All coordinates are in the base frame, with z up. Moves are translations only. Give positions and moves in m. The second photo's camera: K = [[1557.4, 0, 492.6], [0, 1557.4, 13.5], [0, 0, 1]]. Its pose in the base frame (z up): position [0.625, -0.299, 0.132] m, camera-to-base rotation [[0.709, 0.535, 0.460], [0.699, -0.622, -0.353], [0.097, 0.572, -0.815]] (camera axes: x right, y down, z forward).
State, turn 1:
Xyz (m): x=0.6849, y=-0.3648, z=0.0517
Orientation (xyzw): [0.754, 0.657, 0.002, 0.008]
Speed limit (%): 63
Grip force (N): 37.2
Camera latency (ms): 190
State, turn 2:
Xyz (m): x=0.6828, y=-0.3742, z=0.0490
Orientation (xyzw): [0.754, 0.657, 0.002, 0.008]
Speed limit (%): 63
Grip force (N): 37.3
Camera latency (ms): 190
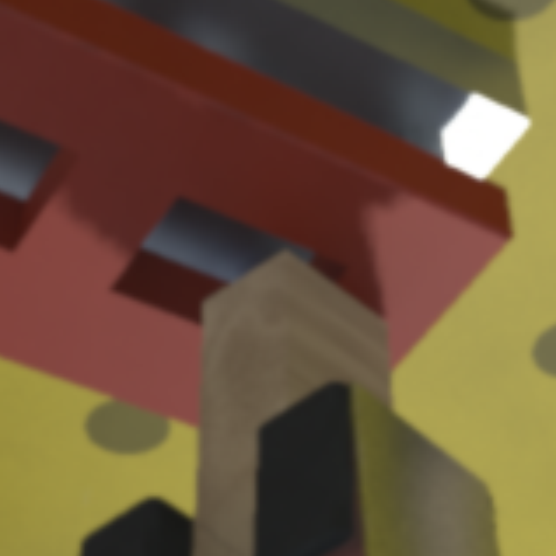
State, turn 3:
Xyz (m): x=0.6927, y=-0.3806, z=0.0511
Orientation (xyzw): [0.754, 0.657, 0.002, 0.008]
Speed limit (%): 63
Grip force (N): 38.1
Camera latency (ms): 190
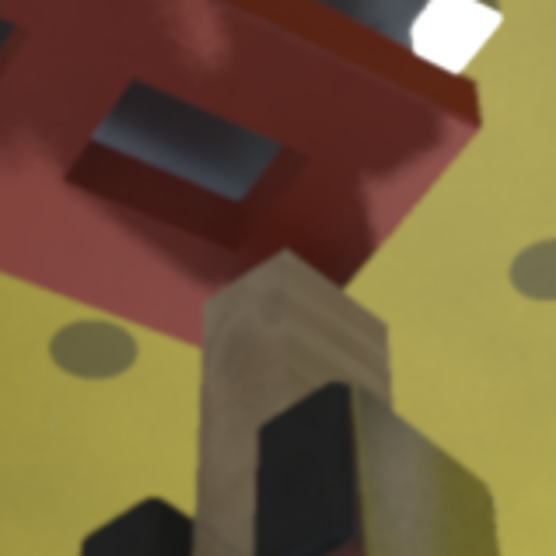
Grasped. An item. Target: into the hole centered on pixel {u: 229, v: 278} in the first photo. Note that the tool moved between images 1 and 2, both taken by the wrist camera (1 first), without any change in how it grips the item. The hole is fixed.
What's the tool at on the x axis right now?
0.6927
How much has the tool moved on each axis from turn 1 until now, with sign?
x=0.0078, y=-0.0158, z=-0.0006
